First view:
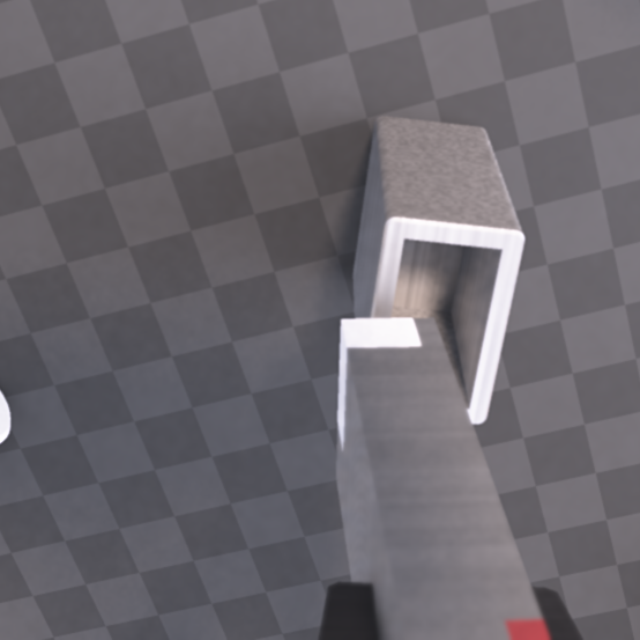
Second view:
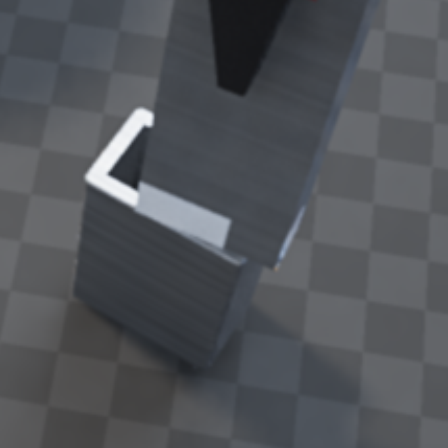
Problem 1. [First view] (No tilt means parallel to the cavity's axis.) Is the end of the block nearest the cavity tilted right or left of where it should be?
left

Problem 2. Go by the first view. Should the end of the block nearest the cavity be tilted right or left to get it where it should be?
right

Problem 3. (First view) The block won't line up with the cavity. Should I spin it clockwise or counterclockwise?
Spin it 5° clockwise.

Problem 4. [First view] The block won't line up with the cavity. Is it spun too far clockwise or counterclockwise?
It's spun 5° too far counterclockwise.

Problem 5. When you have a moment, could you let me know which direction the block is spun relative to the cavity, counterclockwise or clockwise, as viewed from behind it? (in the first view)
Counterclockwise

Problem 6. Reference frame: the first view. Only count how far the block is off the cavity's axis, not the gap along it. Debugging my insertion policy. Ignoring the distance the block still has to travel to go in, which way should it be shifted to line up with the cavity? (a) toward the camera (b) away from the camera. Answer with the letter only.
a

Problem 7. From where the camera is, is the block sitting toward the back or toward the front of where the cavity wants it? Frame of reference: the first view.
back

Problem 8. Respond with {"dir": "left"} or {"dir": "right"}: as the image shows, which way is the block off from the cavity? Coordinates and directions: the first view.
{"dir": "left"}

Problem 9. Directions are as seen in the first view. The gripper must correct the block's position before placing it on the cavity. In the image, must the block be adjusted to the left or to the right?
To the right
